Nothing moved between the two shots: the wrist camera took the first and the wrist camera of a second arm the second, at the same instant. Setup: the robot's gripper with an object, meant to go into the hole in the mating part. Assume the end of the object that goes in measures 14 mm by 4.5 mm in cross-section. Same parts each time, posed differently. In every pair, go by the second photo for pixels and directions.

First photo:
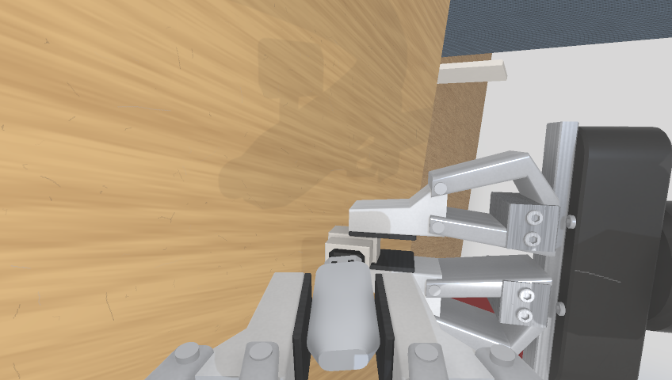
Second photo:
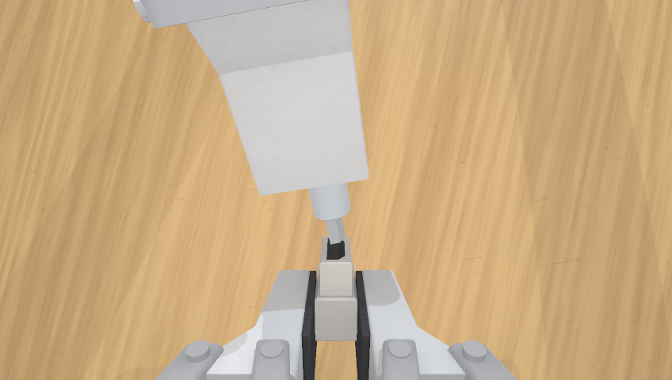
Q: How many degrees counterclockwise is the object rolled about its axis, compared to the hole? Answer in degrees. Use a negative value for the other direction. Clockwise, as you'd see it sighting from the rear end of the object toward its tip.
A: 5
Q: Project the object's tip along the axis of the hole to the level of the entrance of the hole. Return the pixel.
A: [335, 248]

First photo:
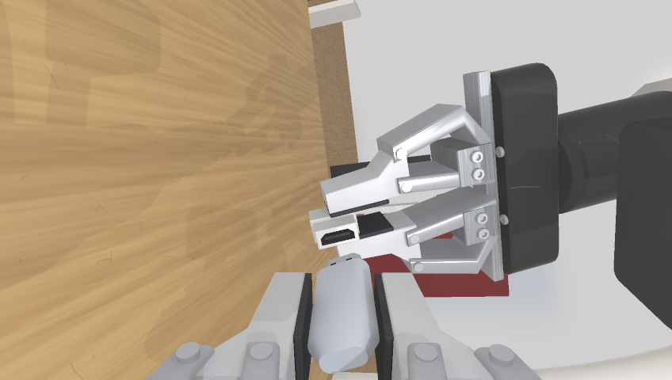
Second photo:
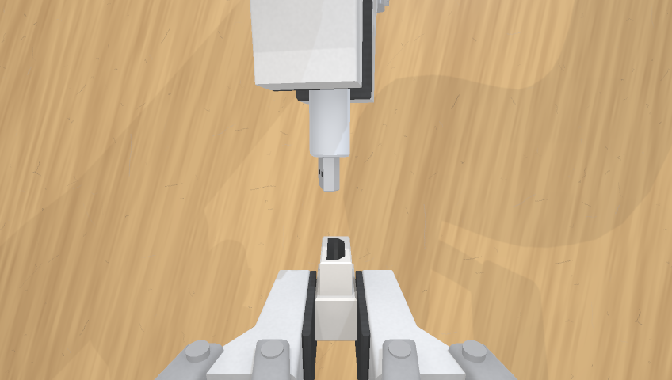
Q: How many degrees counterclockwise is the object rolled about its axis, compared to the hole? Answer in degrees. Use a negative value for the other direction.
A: 8
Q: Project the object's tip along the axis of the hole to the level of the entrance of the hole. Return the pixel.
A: [329, 247]

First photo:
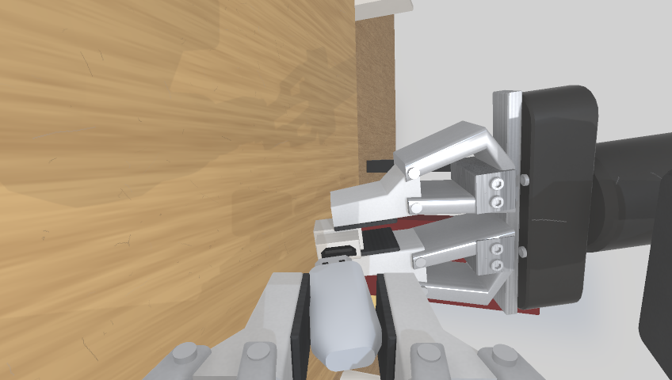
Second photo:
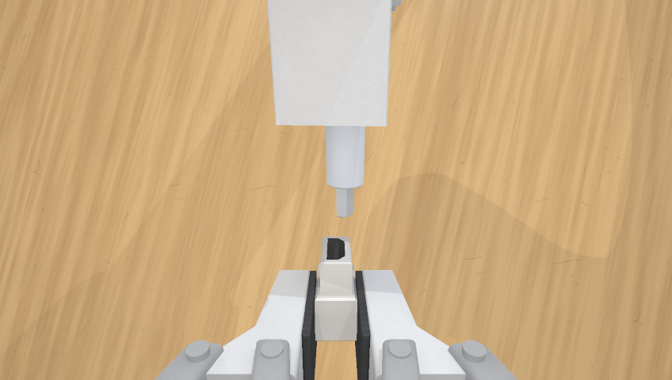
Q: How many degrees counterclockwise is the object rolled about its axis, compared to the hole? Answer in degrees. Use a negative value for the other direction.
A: -2
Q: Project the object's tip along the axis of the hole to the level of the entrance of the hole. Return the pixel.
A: [344, 246]

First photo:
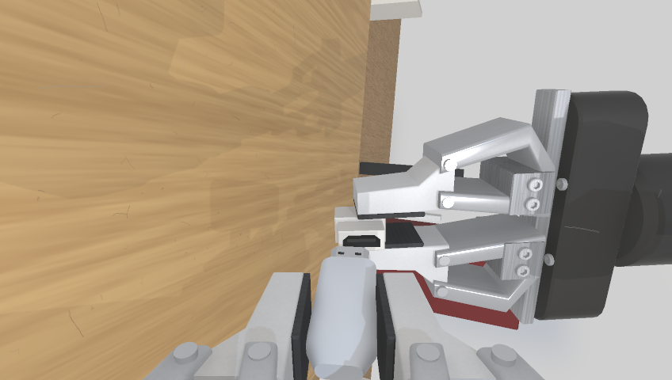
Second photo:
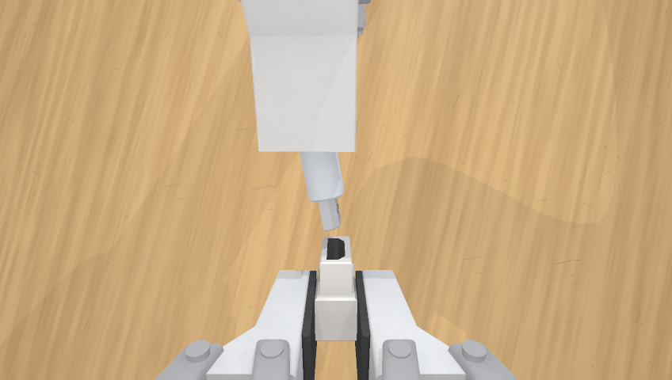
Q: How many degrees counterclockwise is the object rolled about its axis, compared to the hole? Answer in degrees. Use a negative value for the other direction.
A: -2
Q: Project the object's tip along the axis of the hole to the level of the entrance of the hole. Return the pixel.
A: [333, 241]

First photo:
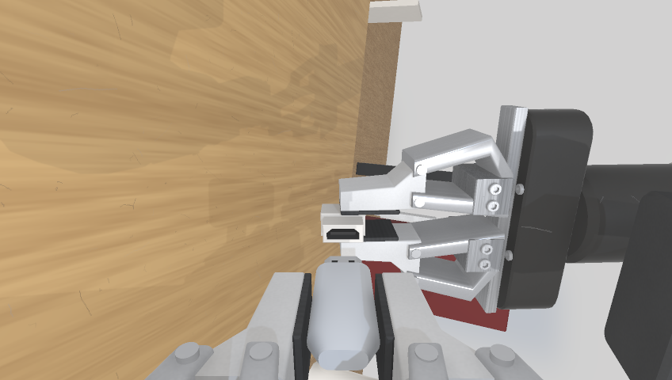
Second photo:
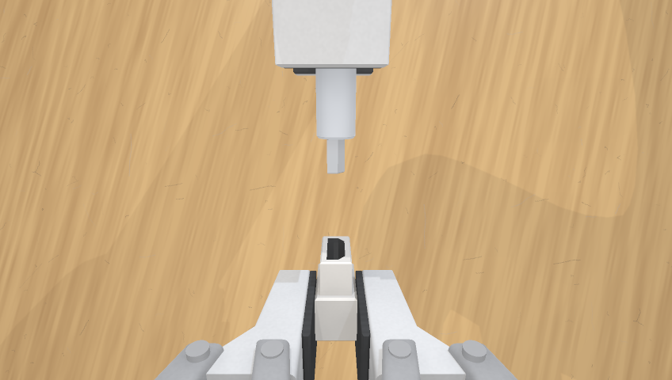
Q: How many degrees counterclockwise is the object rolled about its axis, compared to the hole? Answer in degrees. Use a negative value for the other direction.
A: 0
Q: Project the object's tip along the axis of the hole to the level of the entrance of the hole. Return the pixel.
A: [335, 248]

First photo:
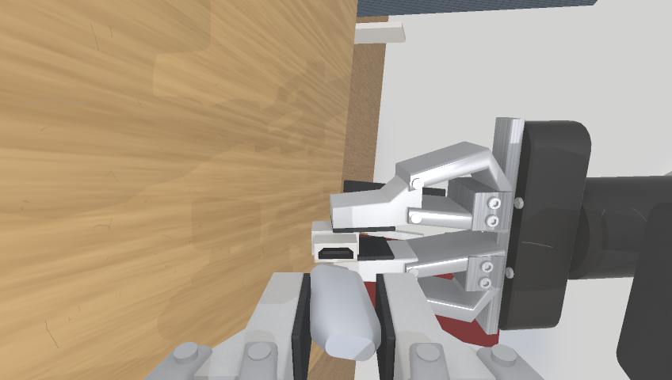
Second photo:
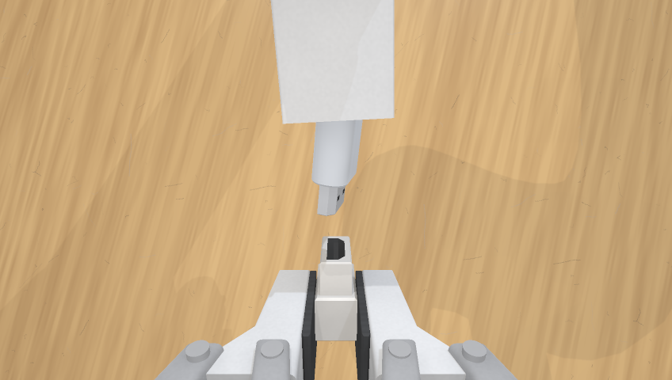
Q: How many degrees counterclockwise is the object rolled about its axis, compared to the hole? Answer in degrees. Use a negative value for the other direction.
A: -15
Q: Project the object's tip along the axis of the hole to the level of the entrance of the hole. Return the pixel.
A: [332, 246]
